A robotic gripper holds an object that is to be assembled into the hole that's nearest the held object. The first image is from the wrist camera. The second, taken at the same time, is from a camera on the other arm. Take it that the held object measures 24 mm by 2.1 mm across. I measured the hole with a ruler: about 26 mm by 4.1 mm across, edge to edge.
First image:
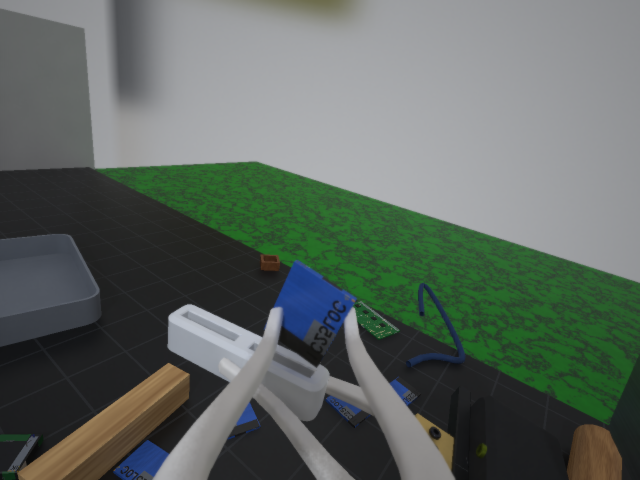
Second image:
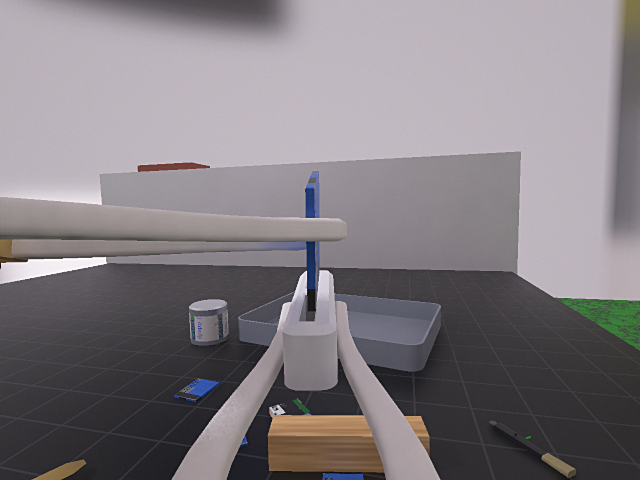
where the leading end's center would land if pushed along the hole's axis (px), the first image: [288, 358]
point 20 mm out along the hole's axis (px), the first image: [289, 313]
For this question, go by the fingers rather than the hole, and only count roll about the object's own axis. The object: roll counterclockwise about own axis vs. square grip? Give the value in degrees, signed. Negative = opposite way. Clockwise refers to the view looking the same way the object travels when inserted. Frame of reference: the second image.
-26
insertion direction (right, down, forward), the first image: [-0.19, 0.91, 0.38]
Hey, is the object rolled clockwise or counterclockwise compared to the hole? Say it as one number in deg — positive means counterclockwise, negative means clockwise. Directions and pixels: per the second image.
-1
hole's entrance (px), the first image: [281, 358]
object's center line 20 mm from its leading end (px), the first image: [311, 306]
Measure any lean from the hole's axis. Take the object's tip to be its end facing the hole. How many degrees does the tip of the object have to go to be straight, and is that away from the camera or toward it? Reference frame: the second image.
13°, toward the camera
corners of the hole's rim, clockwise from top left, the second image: [305, 293], [317, 293], [314, 320], [298, 321]
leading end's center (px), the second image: [314, 289]
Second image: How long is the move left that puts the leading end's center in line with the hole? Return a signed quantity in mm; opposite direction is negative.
1.6
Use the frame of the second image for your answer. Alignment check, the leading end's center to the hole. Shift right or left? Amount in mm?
left, 1.6 mm
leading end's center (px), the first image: [290, 347]
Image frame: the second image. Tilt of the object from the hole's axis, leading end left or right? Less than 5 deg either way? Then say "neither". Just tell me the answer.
neither
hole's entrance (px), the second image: [309, 305]
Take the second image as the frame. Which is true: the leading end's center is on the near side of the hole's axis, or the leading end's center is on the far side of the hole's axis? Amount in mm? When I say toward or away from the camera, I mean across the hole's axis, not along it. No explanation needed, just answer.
near side, 2.2 mm
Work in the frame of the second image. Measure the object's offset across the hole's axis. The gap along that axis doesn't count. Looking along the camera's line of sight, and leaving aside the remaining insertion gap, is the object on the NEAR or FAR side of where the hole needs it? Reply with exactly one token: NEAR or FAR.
NEAR
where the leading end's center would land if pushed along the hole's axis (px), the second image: [314, 307]
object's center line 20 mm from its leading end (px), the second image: [313, 223]
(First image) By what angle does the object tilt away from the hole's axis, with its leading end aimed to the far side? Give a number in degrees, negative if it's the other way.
3
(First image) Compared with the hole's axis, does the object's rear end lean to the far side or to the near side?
near side
